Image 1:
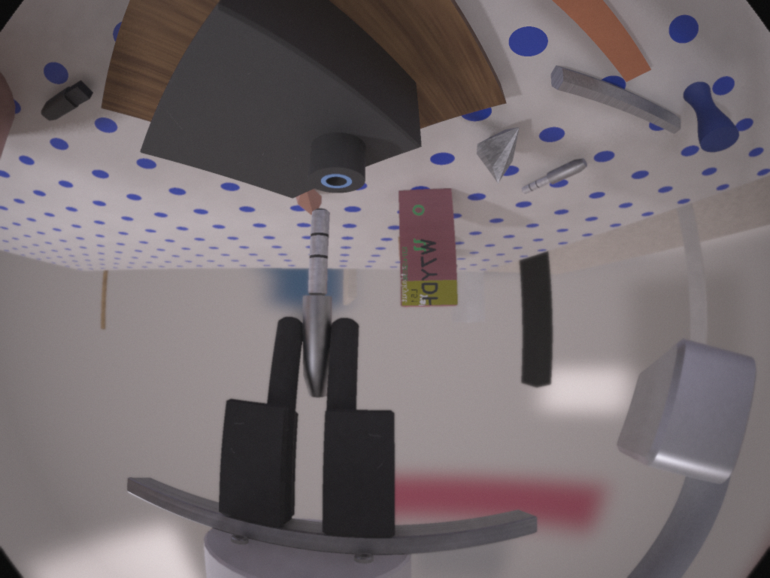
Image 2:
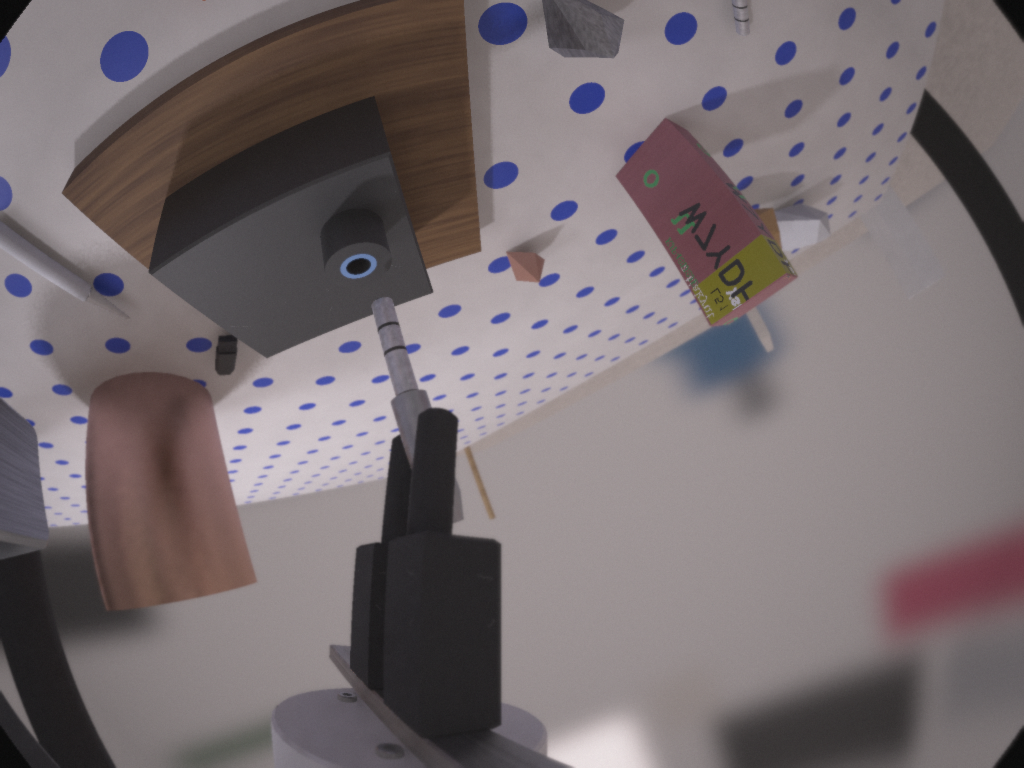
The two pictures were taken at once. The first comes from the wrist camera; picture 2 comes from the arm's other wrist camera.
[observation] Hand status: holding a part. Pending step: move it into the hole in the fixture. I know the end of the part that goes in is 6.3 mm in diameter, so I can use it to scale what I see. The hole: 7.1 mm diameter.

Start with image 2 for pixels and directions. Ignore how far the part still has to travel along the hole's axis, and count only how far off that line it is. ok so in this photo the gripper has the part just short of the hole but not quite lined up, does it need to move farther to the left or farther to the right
farther to the left
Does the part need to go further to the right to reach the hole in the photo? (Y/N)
N
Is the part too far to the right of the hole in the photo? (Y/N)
Y
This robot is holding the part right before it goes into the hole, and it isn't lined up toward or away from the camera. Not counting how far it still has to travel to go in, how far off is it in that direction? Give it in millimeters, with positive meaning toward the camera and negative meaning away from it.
-9.0 mm
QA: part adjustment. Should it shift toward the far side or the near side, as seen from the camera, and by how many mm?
Near side, 9.0 mm
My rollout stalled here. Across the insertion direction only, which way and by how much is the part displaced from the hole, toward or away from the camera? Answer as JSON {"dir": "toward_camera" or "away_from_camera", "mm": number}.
{"dir": "away_from_camera", "mm": 9.0}
